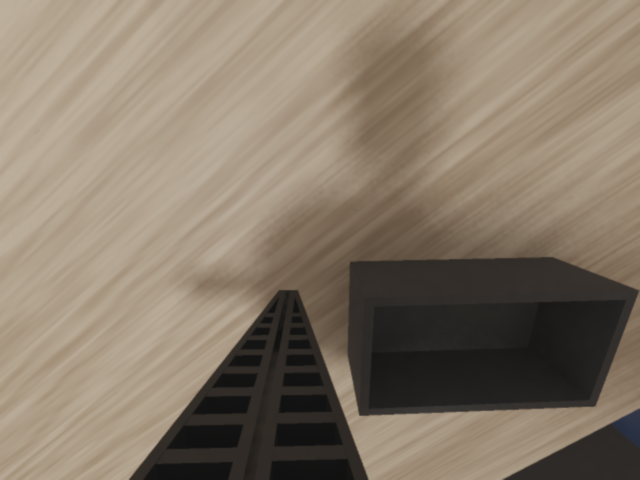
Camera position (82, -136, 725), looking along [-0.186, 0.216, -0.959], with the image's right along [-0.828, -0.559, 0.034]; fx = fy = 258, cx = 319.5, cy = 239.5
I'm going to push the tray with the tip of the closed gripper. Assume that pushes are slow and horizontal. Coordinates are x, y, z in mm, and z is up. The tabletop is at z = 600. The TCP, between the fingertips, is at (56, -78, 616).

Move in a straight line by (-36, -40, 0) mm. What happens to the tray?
It slides, and turns clockwise by about 15° (seen from above).

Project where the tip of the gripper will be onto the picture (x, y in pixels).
(400, 275)

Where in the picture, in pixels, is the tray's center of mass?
(459, 324)

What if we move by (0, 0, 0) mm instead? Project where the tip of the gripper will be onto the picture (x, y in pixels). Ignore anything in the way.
(289, 302)

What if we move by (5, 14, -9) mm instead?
(267, 309)
